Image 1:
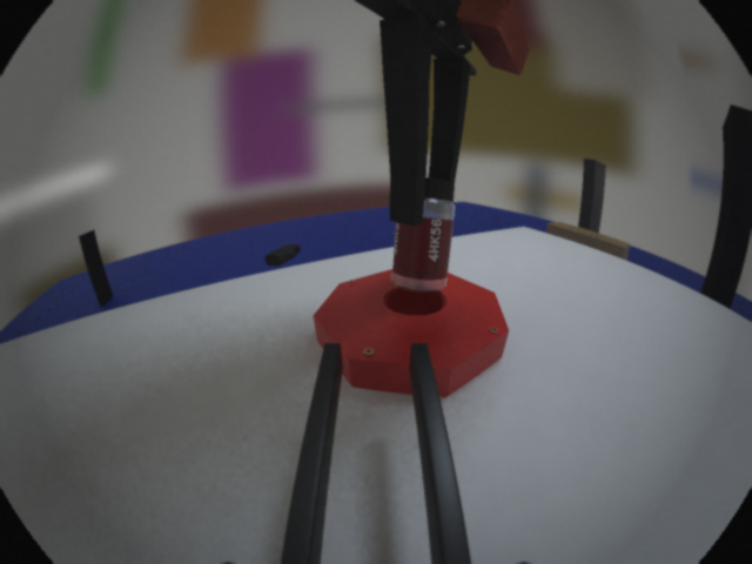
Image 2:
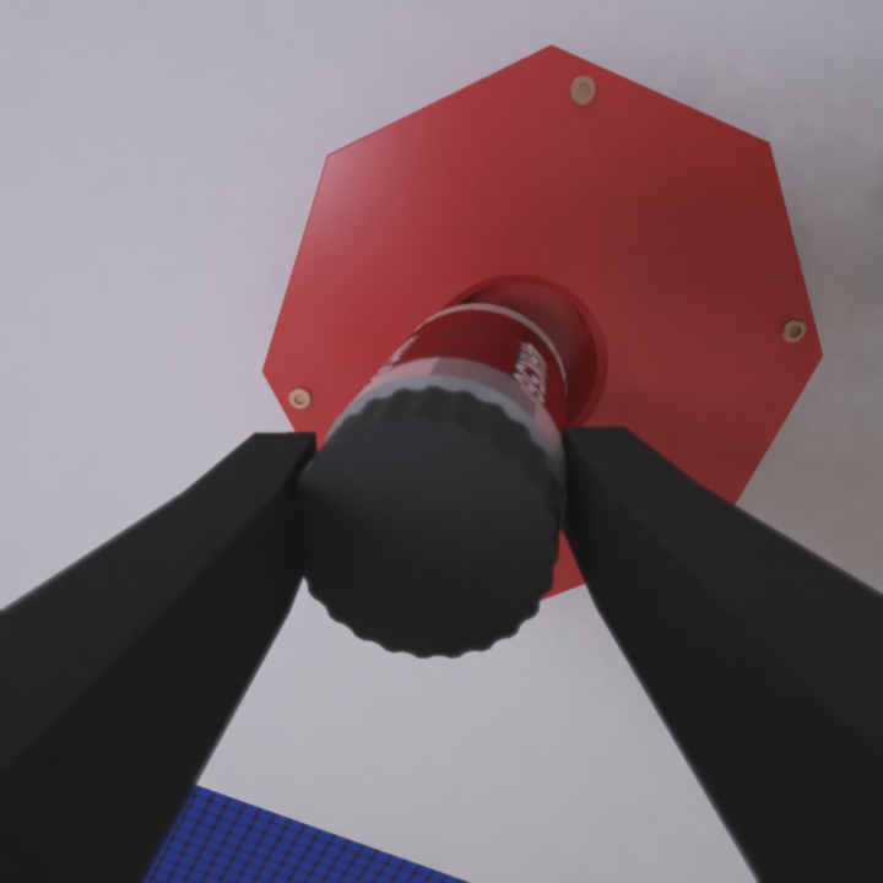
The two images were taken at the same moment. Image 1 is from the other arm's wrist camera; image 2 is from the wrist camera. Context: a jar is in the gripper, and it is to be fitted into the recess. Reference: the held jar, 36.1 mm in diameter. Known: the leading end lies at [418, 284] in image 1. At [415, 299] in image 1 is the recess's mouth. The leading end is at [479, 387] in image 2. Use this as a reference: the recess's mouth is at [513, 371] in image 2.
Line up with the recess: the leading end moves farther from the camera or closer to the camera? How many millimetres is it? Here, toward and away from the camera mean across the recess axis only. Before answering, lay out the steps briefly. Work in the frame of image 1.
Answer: Image 1: leading end at [418, 284], recess at [415, 299]
Image 2: leading end at [479, 387], recess at [513, 371]
Let g be the gap along the axis, d the offset away from image 1's camera, and s the offset to the right in image 1
s ≈ 2.2 mm
In image 1 it looks 9.4 mm out along the axis: 0.89 g + 0.46 d = 9.4
In image 2 it looks -7.9 mm across the axis (right is positive): -1.0 d - 0.09 s = -7.9
Solving: g = 6.6 mm, d = 7.7 mm
Answer: 7.7 mm closer
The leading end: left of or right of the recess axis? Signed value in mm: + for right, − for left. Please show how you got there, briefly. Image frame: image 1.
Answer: Leading end at [418, 284], recess at [415, 299]
Gap along the axis ≈ 6.6 mm
Pushed straight in, it lands at [418, 293]
Its miss has a component of 3.3 px right
Scale that way ≈ 1.52 px/mm
Offset = 3.3 / 1.52 = 2.2 mm
Answer: +2.2
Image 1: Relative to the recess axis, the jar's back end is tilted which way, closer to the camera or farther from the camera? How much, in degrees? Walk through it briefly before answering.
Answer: If it were straight, the jar would be seen about 65° from end-on
It's seen about 74° from end-on
Its back end leans 74 - 65 = 9° farther from the camera, so its leading end points closer to the camera
Answer: 9° farther
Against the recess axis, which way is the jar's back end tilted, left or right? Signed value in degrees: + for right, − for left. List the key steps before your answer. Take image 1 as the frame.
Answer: Leading end at [418, 284]
50 mm back along its center line: [425, 208]
If it were straight, that would be at [419, 208]
The difference has a component of 6.0 px right
At about 1.63 px/mm, that's 6.0 / 1.63 = 3.7 mm
Its back end leans asin(3.7 / 50) = 4° that way, so its leading end points left
Answer: +4
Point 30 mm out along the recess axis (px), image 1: [416, 254]
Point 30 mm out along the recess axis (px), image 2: [531, 415]
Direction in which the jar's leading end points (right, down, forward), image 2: [0.16, -0.37, 0.92]
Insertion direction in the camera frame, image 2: [-0.01, -0.37, 0.93]
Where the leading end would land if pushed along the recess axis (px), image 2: [477, 378]
